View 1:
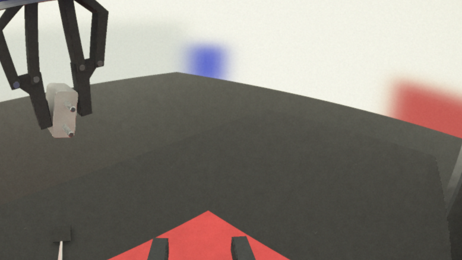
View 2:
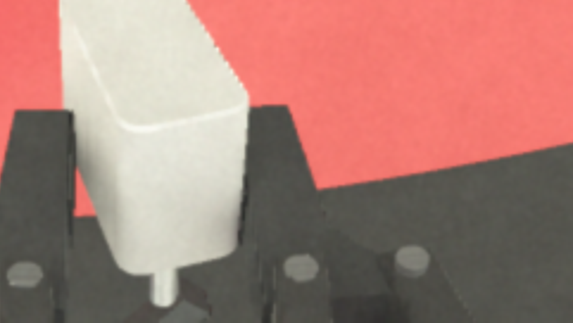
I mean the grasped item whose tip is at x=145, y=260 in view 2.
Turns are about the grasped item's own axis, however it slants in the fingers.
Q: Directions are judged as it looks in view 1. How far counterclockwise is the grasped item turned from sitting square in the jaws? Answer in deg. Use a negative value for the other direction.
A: -16
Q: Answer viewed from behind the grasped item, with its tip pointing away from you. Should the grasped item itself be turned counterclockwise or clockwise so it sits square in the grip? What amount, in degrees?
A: 16° clockwise
